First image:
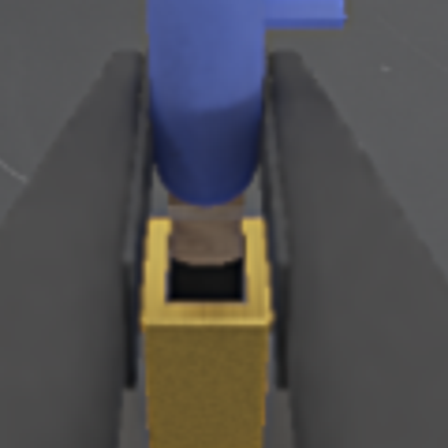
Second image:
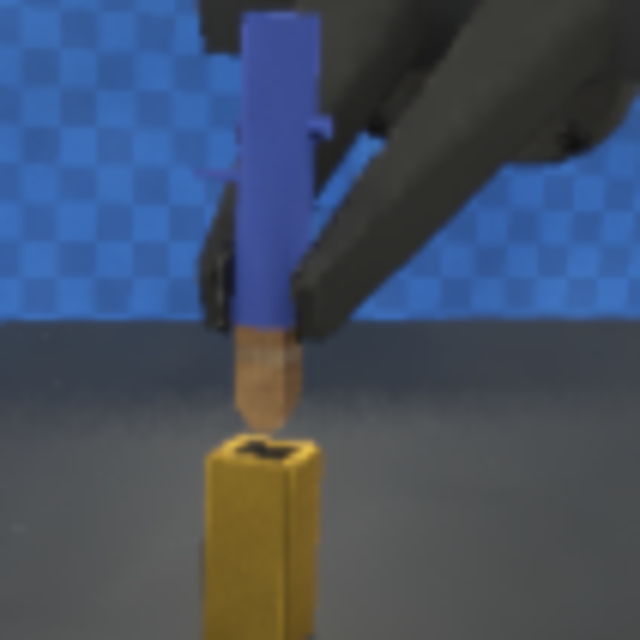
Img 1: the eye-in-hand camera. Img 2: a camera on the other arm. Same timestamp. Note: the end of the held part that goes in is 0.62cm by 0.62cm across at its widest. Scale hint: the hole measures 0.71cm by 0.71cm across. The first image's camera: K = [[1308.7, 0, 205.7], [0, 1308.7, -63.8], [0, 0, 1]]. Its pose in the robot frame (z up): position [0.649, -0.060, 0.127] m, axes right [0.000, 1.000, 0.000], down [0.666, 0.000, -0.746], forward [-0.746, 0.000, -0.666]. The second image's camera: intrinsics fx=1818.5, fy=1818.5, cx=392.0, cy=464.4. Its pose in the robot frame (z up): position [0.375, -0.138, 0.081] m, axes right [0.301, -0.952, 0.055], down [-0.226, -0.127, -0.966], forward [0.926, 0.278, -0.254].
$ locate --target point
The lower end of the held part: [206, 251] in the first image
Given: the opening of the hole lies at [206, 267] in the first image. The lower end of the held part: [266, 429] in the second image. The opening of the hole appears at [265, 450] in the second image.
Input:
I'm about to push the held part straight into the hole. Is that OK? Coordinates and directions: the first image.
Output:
Yes. It's lined up and straight, so guide it straight in.
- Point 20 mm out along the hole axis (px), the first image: [206, 126]
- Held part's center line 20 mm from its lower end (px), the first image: [206, 105]
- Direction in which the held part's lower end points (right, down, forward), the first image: [0.00, 0.75, 0.67]
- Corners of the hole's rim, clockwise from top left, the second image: [227, 452], [249, 440], [302, 447], [282, 460]
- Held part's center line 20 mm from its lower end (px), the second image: [272, 268]
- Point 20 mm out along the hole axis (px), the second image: [271, 289]
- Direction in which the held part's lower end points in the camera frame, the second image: [-0.06, 0.97, 0.25]
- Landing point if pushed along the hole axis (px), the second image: [265, 450]
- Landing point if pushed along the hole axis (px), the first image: [206, 267]
